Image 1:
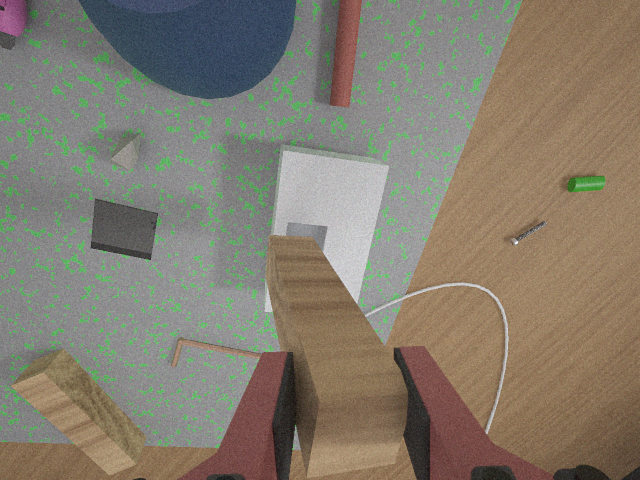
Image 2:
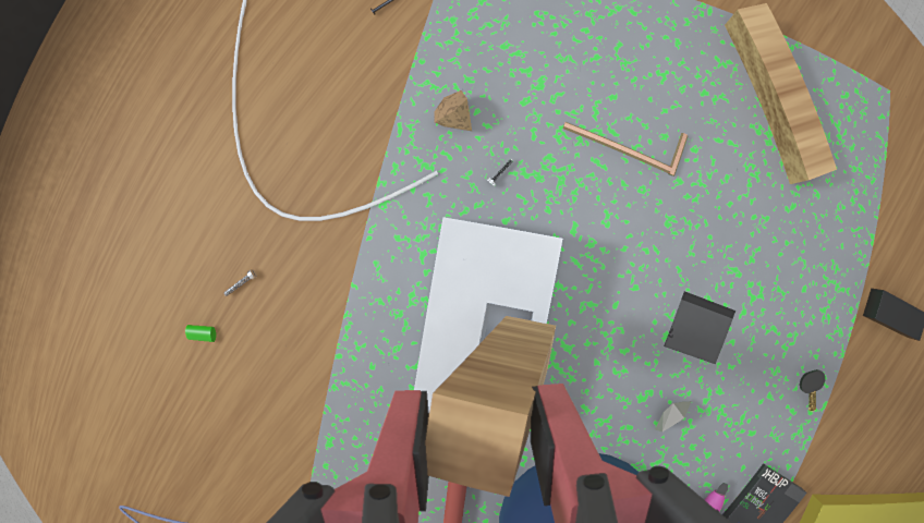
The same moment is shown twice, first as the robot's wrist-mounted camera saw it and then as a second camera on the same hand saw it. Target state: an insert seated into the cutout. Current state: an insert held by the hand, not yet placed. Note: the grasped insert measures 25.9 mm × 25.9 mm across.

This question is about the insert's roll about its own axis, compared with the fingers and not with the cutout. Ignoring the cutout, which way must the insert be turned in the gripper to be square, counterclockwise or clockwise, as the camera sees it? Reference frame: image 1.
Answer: It must be turned counterclockwise in the gripper.
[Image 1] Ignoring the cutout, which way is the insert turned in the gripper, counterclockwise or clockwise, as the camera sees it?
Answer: It's turned clockwise in the gripper.
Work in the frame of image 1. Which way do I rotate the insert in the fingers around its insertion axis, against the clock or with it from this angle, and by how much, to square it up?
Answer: Against the clock, 11°
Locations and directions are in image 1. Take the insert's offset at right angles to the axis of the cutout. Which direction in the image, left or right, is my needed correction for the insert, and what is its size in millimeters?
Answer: Right, 11.7 mm
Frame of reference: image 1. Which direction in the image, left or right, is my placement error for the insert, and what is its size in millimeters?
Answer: Left, 11.7 mm
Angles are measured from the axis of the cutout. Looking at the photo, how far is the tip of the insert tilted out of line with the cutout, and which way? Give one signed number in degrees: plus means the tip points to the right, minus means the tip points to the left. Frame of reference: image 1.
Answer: -6°
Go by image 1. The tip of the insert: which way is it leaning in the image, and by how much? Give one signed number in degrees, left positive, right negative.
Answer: 6°
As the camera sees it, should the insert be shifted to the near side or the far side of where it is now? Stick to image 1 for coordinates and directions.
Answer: the far side
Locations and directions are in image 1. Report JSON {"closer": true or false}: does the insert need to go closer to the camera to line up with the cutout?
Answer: {"closer": false}
